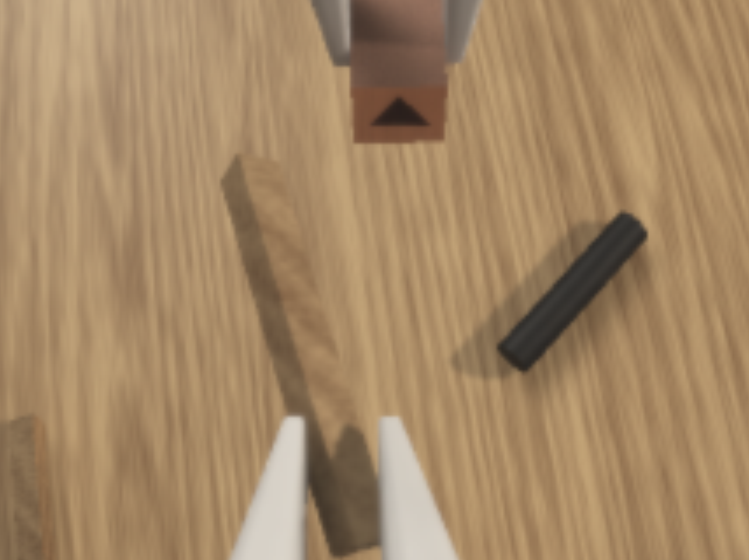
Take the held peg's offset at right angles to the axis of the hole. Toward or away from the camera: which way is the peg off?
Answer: Toward the camera
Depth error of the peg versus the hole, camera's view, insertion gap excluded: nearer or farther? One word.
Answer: nearer
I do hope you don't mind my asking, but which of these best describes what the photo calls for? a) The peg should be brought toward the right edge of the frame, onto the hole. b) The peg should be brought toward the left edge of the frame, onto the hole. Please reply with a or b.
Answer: a
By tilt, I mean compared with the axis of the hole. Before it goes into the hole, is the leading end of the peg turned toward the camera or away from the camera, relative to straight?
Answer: toward
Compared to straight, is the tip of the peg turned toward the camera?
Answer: Yes
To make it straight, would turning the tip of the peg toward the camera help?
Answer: No
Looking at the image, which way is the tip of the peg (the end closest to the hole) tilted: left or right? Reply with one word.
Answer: left
